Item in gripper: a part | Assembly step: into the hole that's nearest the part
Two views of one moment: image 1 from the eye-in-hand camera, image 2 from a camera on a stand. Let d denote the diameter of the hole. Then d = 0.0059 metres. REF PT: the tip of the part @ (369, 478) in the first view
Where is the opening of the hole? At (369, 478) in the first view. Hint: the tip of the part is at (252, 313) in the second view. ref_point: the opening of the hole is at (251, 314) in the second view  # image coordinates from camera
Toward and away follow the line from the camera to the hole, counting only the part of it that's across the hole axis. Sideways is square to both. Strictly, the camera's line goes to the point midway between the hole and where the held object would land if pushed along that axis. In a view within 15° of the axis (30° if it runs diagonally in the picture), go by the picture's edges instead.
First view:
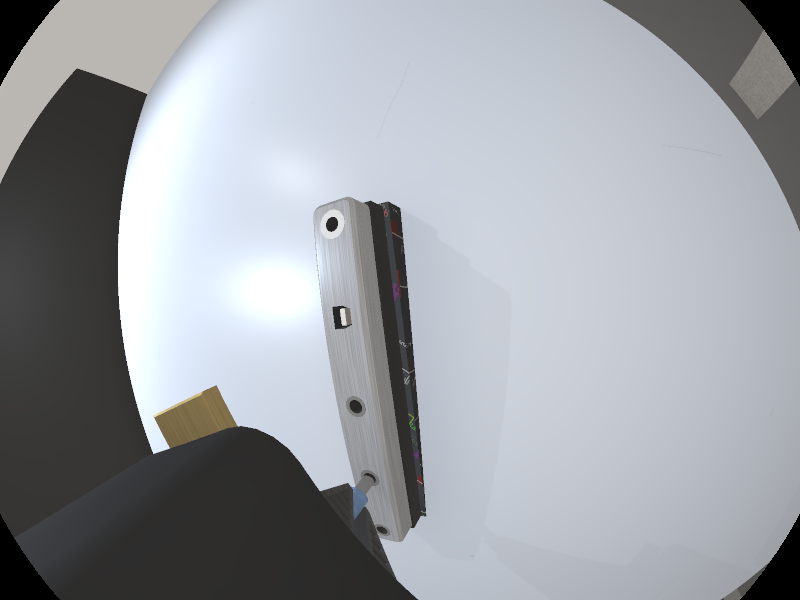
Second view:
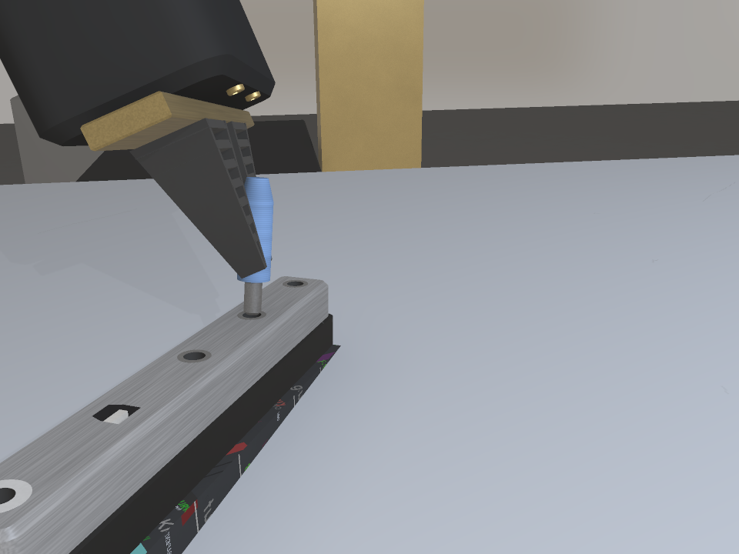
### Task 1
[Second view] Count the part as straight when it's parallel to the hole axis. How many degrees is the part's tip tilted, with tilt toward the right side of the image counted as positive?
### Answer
-4°

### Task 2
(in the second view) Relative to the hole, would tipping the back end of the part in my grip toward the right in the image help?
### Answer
No

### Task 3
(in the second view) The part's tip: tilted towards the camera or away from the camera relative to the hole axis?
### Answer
Towards

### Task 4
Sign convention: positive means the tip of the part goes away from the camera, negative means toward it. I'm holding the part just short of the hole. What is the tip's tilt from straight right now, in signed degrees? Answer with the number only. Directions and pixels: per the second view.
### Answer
-5

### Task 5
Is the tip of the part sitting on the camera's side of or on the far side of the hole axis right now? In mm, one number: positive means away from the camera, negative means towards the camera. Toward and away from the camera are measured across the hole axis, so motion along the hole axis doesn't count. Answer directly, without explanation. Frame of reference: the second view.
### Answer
0
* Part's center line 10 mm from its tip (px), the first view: (358, 493)
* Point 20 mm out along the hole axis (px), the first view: (345, 505)
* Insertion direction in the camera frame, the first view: [0.39, -0.07, 0.92]
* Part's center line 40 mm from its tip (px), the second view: (257, 186)
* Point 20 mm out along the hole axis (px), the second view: (249, 253)
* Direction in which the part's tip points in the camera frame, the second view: [-0.07, 0.98, 0.19]
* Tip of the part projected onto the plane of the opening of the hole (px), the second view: (252, 314)
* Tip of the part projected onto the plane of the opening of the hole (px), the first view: (369, 478)

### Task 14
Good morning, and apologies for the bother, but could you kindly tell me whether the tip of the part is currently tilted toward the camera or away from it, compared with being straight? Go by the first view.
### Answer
Toward

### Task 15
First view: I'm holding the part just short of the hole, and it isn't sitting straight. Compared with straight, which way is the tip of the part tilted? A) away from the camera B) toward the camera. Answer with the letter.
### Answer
B

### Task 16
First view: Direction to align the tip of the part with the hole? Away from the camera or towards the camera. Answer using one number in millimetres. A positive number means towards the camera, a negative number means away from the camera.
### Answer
0
